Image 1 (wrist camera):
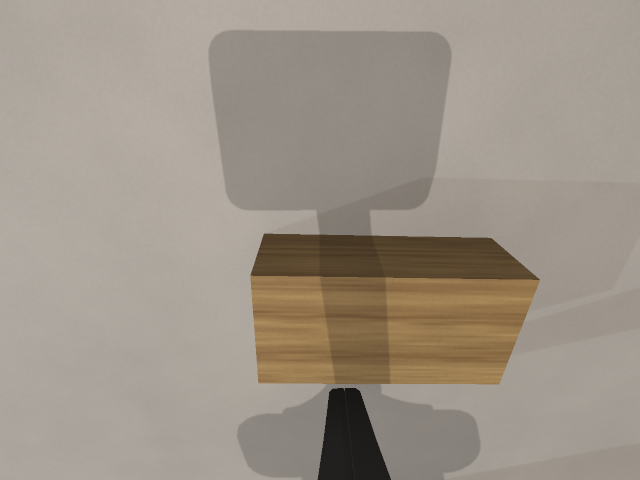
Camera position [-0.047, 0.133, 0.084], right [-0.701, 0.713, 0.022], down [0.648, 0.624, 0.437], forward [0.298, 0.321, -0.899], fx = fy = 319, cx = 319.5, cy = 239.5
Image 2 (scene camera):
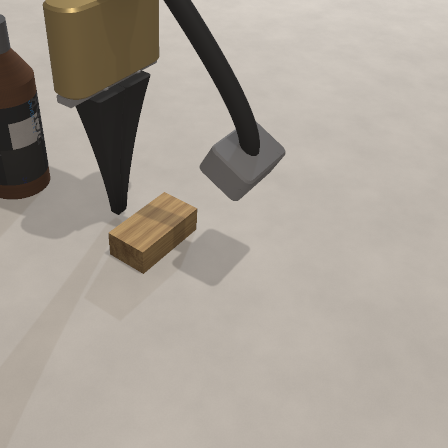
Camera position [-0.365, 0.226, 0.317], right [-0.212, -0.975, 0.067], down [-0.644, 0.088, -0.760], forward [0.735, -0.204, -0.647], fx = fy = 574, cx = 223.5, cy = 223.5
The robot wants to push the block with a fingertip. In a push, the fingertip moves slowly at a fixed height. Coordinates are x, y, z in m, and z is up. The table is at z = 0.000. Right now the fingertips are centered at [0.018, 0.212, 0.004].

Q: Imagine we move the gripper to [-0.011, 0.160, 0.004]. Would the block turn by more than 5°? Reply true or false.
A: true

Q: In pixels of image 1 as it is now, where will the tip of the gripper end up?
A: [293, 256]

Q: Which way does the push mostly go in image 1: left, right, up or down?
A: up
